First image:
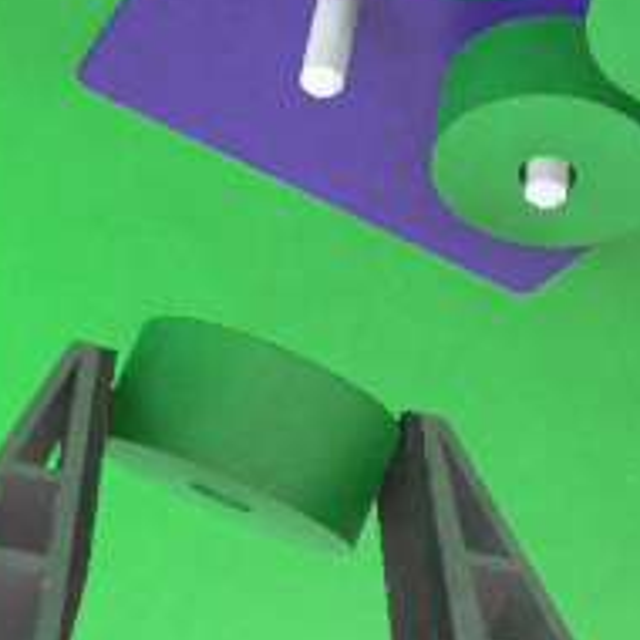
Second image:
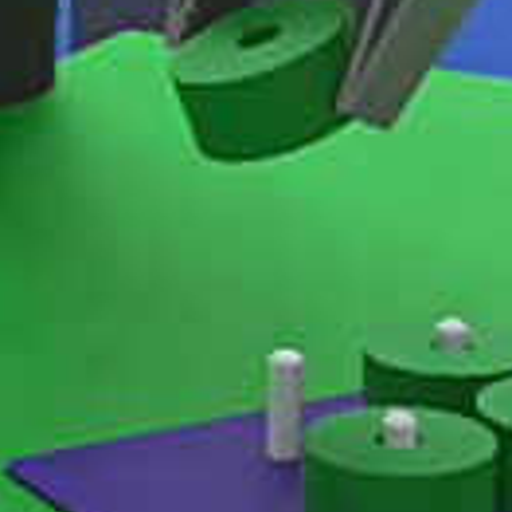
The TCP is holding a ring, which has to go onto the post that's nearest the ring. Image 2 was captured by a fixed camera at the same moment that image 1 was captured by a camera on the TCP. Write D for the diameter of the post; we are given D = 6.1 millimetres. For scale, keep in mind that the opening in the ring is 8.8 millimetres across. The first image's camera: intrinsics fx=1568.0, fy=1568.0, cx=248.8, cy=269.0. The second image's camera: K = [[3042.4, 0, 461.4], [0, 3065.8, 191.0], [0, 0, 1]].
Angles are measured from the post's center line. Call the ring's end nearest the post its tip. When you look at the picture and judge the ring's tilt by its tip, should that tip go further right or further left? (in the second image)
The tip should go further left.
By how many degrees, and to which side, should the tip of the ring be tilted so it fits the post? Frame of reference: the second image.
20° to the left
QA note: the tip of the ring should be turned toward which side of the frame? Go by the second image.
Left
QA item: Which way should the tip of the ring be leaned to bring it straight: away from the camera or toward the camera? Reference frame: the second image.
The tip should be leaned 9° toward the camera.
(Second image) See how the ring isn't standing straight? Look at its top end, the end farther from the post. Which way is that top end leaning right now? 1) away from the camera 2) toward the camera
2
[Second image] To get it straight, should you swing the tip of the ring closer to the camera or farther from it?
closer
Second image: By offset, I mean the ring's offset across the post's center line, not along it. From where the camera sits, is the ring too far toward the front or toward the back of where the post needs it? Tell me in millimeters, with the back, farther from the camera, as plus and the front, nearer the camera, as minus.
-3.7 mm
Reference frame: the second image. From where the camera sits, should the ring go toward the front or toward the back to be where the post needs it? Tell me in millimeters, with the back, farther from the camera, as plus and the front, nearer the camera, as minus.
+3.7 mm
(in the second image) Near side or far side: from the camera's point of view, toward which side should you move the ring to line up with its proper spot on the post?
Far side
